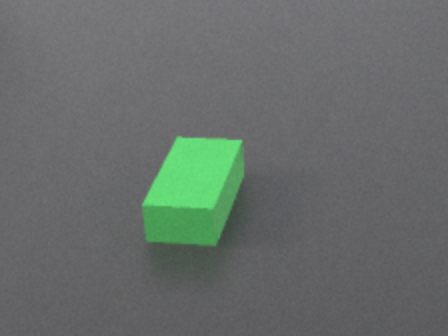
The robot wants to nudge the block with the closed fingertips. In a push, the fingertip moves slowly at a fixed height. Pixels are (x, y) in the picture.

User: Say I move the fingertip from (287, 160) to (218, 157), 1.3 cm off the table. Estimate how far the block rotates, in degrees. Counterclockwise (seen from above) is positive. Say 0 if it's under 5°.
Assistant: 29
